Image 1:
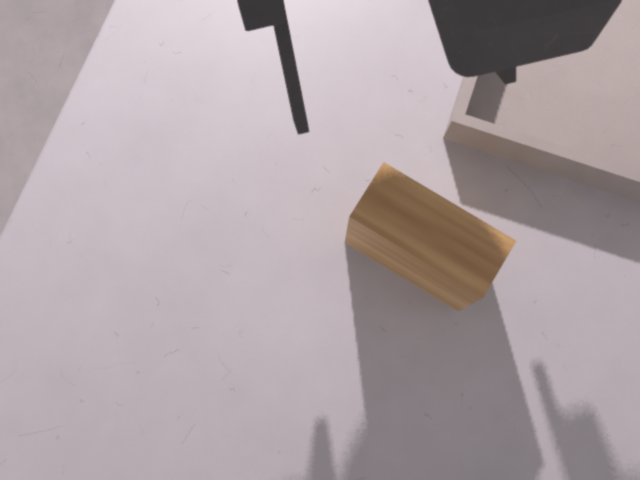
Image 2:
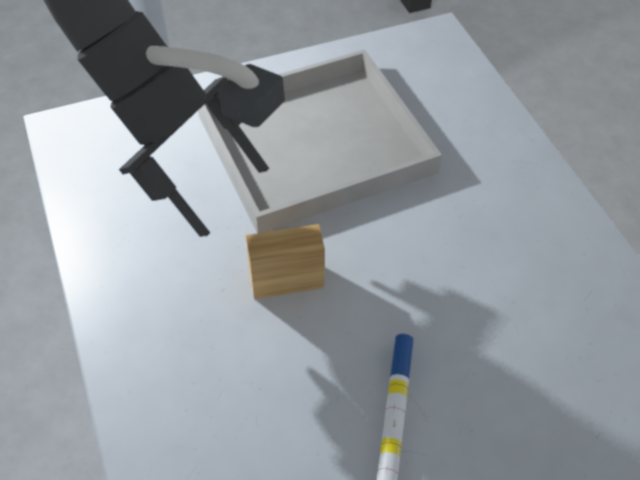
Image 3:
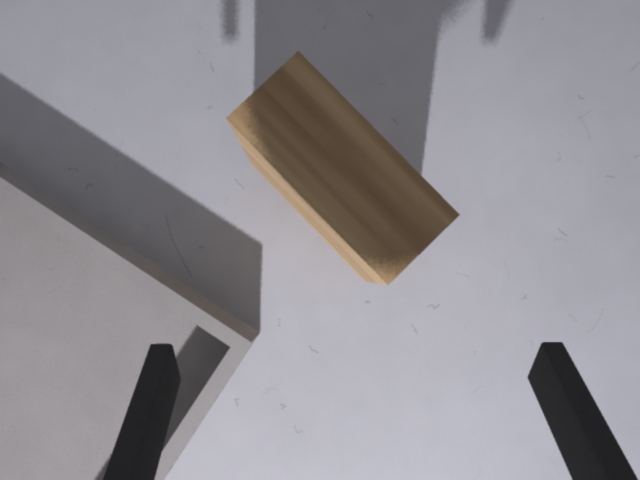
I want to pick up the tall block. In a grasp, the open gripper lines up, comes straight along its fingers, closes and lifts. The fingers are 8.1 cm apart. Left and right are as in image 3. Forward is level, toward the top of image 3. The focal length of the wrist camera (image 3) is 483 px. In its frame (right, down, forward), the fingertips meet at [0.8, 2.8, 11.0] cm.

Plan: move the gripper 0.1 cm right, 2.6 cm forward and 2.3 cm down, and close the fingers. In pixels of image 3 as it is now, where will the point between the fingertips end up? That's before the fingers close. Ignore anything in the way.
[351, 251]

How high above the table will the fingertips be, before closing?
6.2 cm

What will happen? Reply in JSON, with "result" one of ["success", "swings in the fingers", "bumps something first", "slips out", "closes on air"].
{"result": "slips out"}

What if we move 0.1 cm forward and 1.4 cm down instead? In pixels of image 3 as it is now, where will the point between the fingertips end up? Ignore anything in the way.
[351, 346]

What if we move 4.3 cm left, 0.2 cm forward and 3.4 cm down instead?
[200, 332]

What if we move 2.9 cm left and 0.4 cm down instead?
[229, 358]

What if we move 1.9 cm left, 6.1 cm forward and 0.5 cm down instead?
[277, 107]
